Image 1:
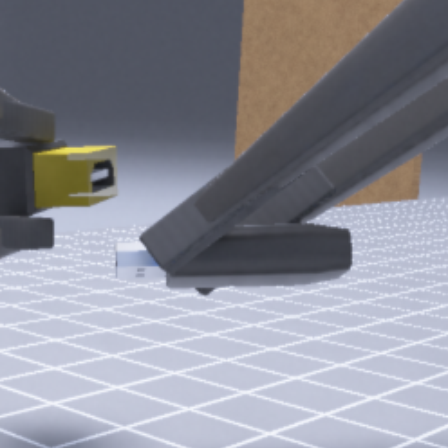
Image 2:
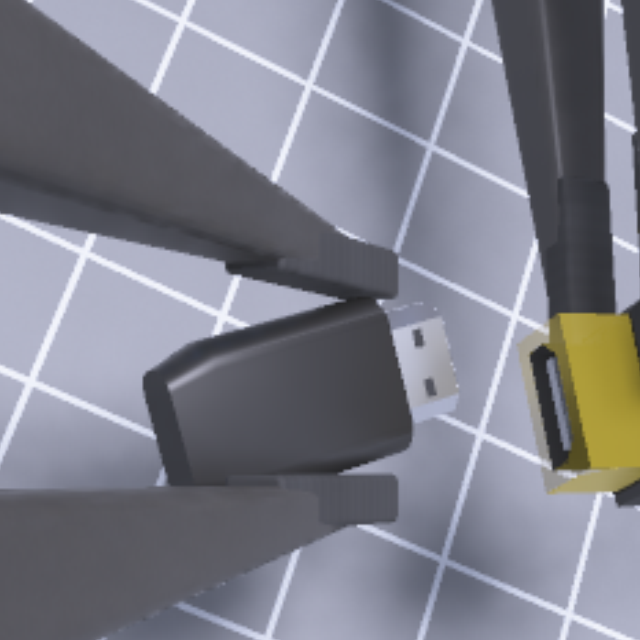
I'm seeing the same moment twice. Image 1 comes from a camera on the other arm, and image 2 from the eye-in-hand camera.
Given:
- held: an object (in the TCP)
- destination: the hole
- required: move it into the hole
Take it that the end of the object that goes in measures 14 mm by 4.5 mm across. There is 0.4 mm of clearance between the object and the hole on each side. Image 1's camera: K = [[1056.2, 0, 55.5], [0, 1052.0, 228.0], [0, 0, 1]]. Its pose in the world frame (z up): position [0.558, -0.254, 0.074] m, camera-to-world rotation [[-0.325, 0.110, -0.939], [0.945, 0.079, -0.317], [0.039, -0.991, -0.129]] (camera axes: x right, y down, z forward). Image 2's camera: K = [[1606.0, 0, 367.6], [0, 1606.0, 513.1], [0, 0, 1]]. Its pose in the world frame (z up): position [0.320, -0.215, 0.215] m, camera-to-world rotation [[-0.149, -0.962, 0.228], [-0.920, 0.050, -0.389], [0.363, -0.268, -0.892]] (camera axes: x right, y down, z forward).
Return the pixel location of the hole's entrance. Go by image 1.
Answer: (103, 175)

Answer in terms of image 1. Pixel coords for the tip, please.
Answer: (115, 260)

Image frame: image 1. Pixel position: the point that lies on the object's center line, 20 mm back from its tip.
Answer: (231, 257)

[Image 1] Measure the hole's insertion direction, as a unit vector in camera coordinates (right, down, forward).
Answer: [-0.94, 0.00, 0.33]

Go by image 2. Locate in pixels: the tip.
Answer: (441, 355)

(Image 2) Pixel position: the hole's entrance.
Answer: (552, 404)

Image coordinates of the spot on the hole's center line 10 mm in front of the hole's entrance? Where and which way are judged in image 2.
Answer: (479, 403)

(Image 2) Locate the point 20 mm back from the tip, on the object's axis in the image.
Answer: (308, 396)

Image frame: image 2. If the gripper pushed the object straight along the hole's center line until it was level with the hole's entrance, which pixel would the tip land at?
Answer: (475, 356)

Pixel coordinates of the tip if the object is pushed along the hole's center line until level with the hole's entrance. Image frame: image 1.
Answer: (87, 260)

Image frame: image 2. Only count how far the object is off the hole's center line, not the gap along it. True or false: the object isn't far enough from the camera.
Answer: False

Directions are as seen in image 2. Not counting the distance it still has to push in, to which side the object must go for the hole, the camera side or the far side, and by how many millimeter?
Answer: To the camera side, 17.4 mm.

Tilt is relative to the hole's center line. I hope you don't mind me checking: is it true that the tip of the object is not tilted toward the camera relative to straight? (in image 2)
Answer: Yes

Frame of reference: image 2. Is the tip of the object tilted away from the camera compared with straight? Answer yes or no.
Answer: yes

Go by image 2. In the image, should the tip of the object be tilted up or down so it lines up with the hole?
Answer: down

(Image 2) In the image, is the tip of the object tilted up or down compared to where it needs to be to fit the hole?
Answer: up

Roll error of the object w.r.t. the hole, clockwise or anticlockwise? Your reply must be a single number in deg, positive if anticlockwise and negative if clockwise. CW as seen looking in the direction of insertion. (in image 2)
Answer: -19

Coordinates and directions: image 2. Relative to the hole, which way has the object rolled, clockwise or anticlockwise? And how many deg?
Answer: 19° clockwise

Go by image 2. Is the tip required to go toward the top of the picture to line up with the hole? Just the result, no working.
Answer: No

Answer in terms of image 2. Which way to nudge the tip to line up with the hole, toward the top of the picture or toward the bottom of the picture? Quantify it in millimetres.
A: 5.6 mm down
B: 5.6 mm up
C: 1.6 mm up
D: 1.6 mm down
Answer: A
